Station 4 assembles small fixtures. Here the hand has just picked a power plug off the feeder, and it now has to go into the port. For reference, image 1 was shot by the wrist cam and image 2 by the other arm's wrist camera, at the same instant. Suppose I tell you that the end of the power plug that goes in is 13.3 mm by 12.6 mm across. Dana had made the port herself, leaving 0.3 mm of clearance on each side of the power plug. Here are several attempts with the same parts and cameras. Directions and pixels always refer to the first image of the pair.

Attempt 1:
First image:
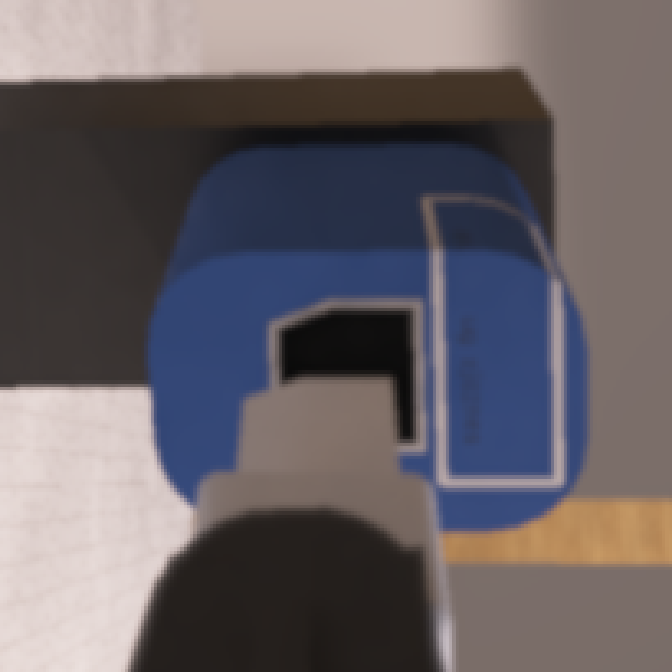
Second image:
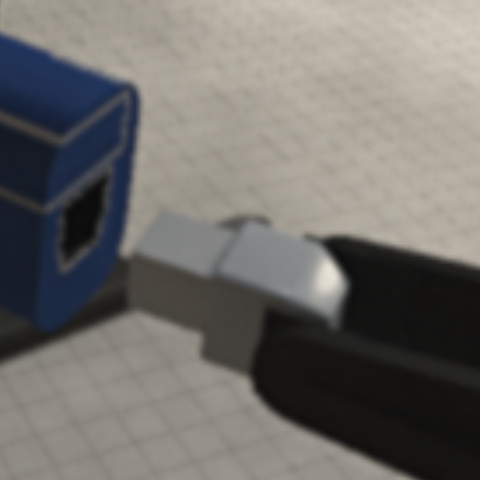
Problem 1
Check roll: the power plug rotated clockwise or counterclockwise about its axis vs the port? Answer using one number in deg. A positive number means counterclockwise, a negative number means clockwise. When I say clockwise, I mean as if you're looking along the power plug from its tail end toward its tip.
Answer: -1

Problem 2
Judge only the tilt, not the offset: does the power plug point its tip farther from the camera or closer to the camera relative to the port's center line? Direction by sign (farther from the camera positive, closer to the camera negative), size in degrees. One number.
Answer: -7

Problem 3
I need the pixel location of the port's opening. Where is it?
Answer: (346, 376)

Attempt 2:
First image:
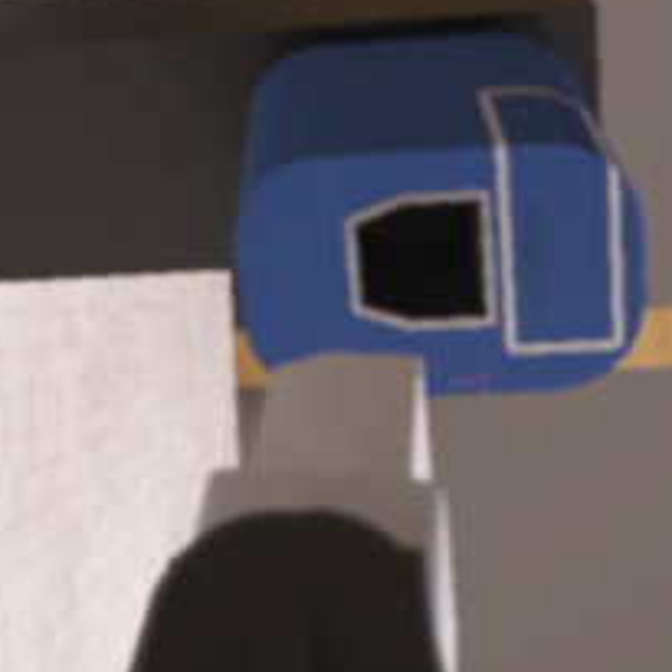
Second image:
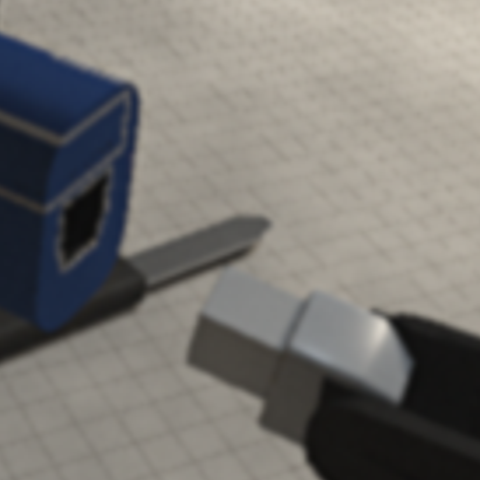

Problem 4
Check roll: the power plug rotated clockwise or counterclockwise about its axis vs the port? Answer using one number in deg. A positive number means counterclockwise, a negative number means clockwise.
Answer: 0

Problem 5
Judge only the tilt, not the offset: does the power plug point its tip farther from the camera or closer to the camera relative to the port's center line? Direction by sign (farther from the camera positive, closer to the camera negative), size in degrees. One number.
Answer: -8

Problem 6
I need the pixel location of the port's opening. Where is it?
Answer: (420, 262)

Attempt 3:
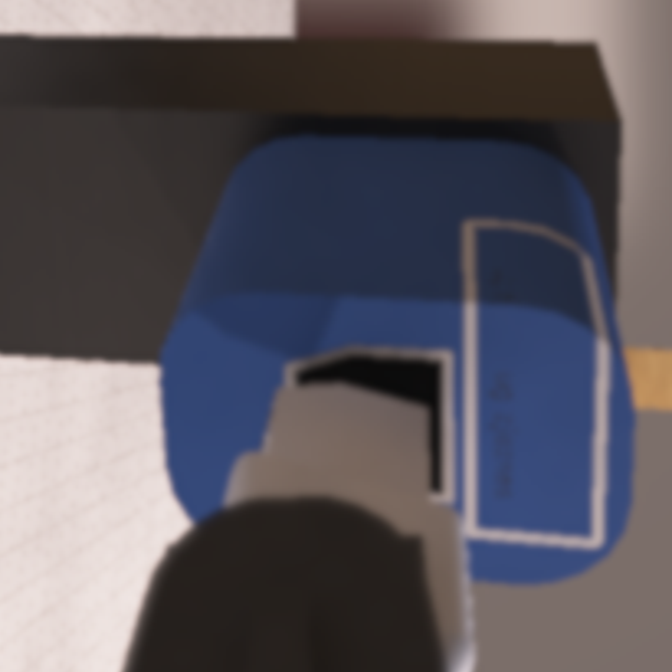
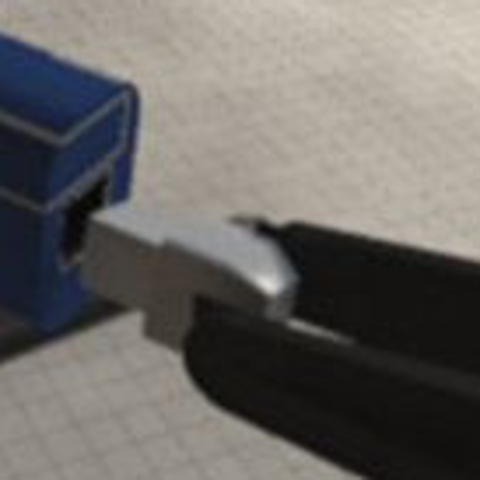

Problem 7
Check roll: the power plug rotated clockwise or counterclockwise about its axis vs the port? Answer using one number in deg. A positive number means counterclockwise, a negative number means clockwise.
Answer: -15

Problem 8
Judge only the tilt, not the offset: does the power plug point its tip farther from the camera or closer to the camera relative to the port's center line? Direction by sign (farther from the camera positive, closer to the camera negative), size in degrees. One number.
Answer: 2

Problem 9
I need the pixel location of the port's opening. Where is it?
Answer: (369, 422)

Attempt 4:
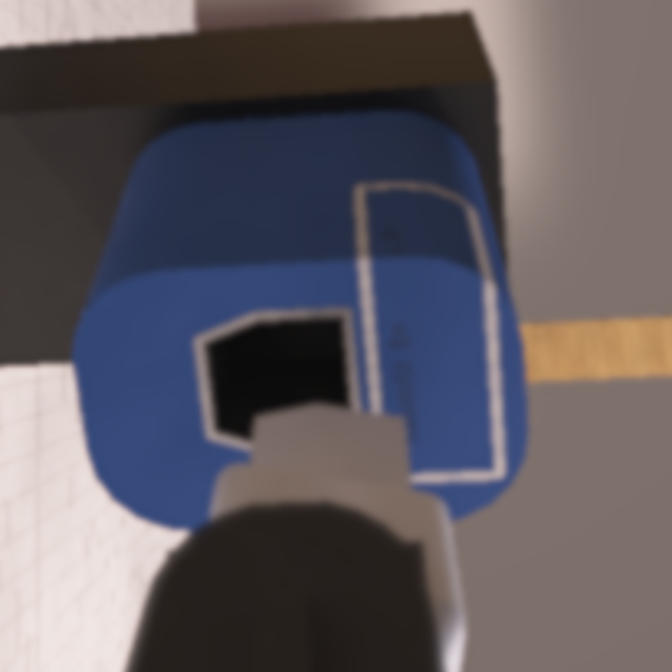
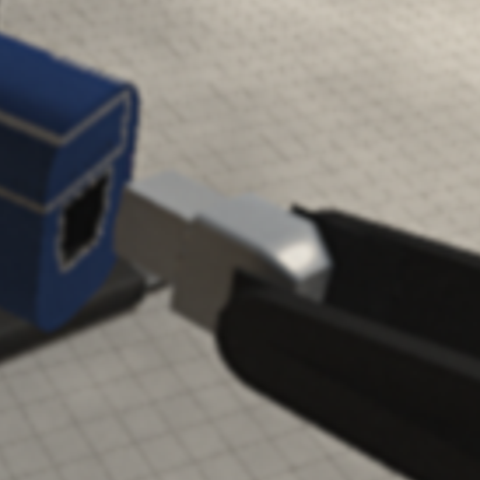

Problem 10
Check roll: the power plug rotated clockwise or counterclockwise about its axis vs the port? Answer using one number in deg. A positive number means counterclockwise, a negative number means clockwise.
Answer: -12

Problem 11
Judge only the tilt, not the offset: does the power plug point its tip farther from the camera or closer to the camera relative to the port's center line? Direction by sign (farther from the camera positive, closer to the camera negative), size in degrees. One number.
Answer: 8

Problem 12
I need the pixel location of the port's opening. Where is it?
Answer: (278, 384)

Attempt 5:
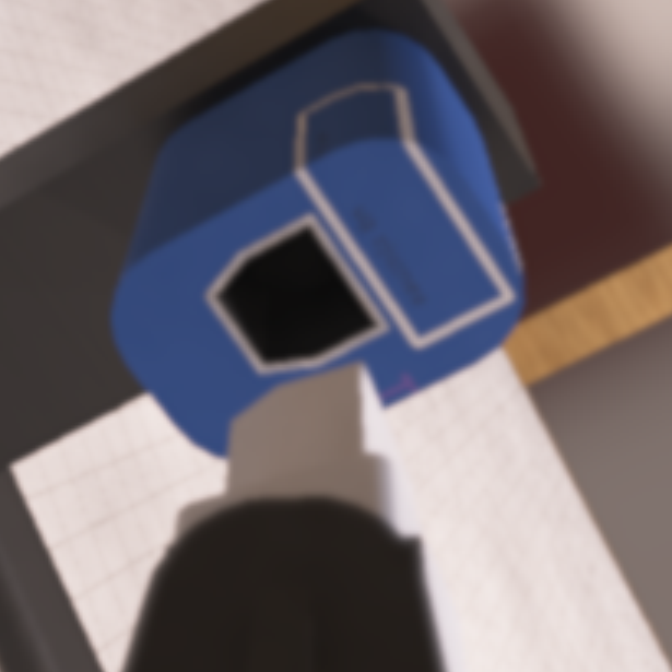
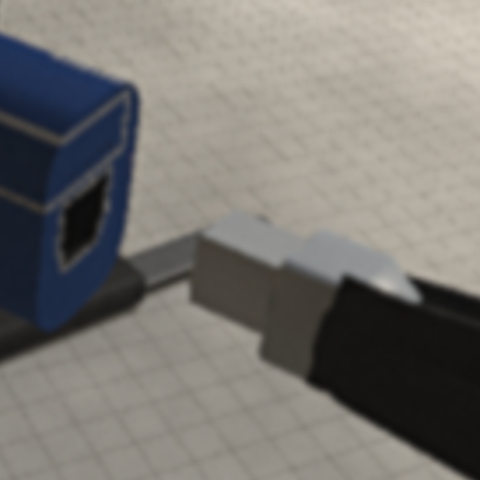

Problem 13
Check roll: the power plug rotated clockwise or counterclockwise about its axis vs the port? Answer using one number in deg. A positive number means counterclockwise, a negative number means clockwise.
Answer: -11

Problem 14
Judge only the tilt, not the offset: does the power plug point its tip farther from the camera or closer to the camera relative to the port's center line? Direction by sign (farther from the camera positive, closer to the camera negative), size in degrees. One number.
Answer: 0

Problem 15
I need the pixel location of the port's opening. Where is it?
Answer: (291, 303)
